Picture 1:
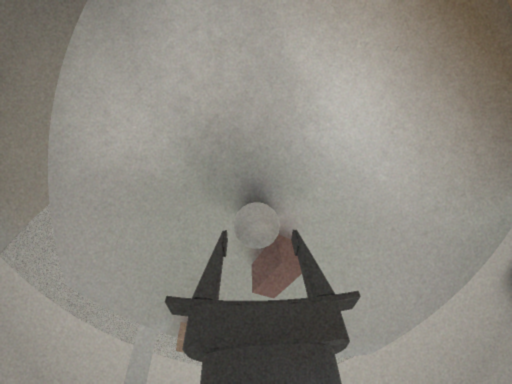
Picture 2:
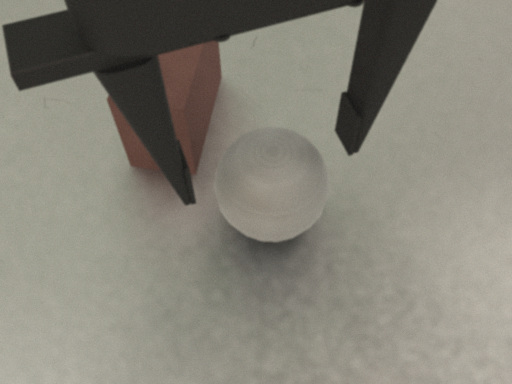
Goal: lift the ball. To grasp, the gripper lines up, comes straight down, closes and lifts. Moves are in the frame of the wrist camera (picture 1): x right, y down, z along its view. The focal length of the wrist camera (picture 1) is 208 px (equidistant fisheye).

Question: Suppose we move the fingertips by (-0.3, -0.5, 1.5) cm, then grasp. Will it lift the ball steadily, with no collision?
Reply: Yes.

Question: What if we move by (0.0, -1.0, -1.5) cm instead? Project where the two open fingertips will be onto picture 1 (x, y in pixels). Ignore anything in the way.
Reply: (224, 226) and (294, 226)

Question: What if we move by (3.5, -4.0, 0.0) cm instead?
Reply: (265, 190) and (327, 190)

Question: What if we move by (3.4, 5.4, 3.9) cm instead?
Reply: (263, 273) and (313, 271)

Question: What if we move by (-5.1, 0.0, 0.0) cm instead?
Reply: (175, 233) and (236, 234)

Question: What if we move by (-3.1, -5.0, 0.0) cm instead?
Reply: (193, 180) and (257, 180)

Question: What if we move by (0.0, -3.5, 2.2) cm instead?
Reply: (230, 196) and (288, 196)
